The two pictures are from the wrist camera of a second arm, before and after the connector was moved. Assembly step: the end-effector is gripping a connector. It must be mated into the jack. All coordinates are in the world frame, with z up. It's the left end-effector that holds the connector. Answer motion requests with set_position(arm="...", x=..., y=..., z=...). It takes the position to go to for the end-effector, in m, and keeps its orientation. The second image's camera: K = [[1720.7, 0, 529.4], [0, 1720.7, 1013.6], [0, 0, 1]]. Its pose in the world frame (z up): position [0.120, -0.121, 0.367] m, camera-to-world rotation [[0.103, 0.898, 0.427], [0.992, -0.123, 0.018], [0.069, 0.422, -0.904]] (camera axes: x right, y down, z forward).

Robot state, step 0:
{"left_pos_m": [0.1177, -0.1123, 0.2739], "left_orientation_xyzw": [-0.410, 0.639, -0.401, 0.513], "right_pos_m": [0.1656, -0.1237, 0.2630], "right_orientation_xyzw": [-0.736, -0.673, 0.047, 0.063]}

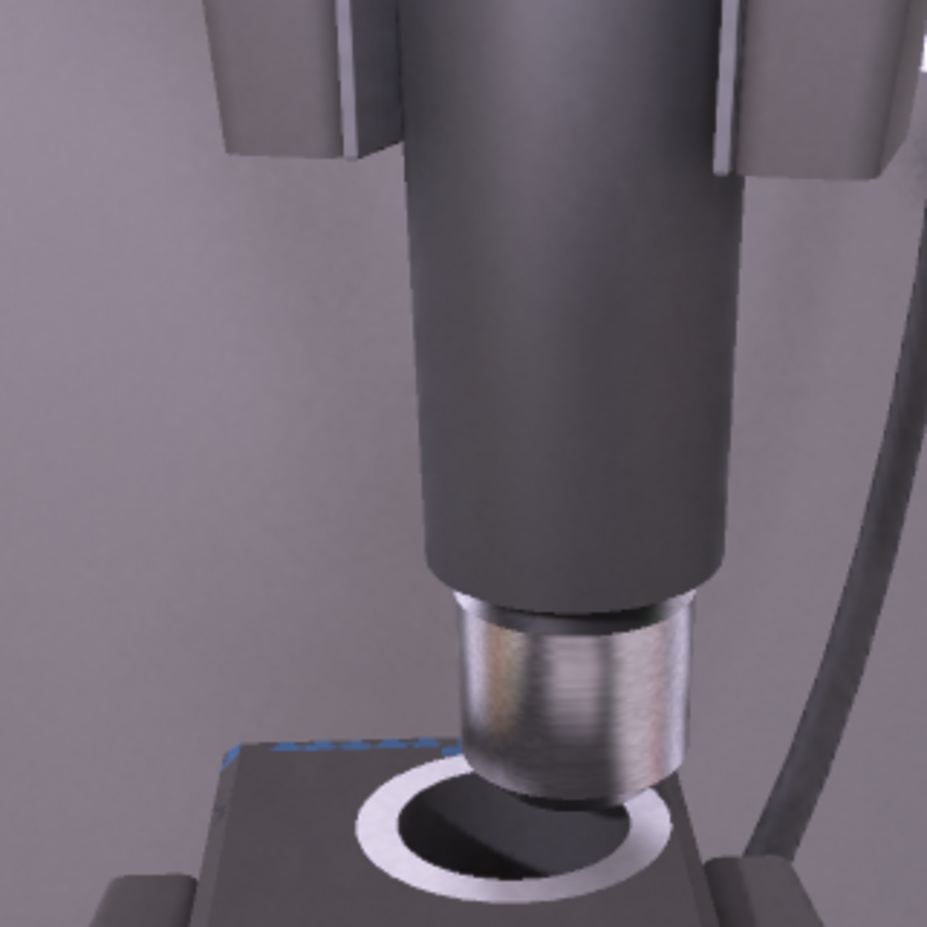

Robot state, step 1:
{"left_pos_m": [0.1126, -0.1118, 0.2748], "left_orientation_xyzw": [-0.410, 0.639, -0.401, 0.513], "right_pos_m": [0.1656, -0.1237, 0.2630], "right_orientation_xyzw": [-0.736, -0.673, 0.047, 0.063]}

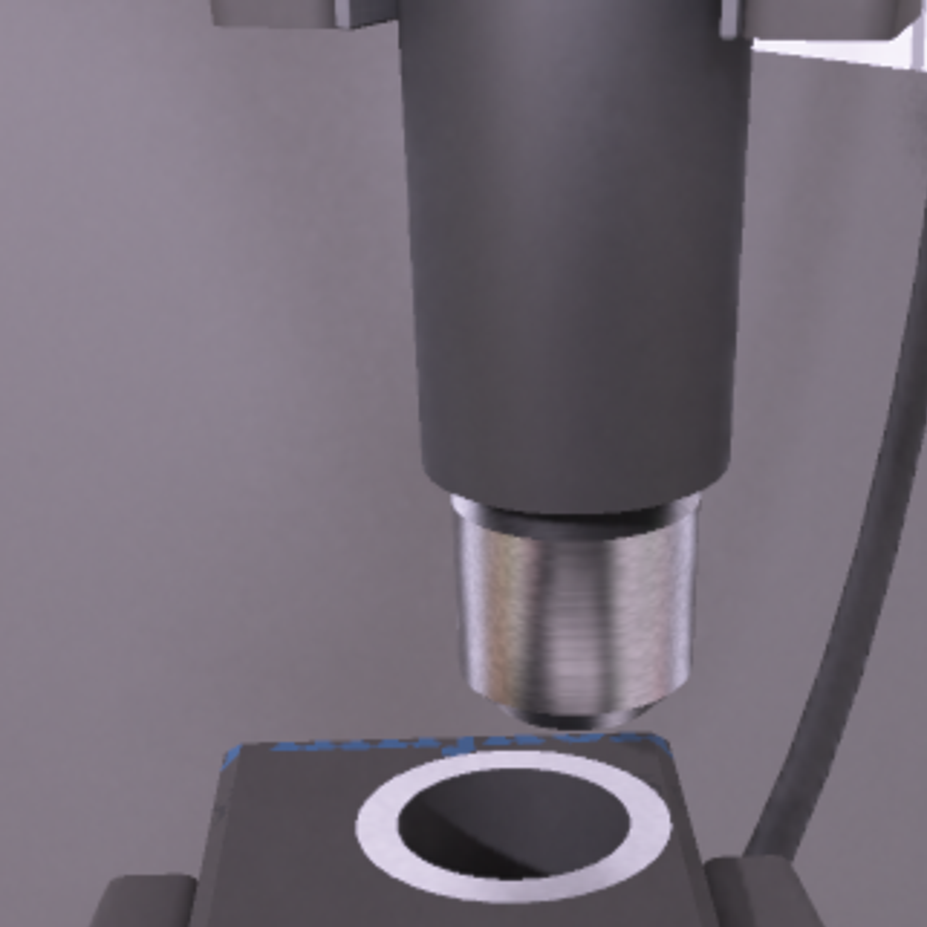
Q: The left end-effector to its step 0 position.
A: set_position(arm="left", x=0.1177, y=-0.1123, z=0.2739)
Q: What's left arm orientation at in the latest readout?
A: [-0.410, 0.639, -0.401, 0.513]
